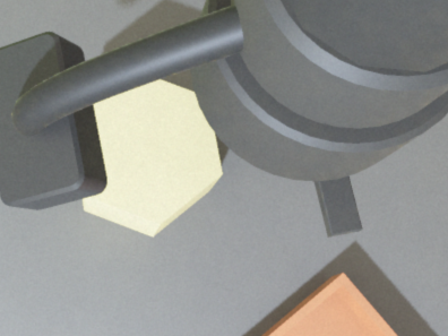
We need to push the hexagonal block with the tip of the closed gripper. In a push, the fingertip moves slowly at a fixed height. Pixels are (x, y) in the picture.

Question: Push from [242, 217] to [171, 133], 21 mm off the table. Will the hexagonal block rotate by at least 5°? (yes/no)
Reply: yes
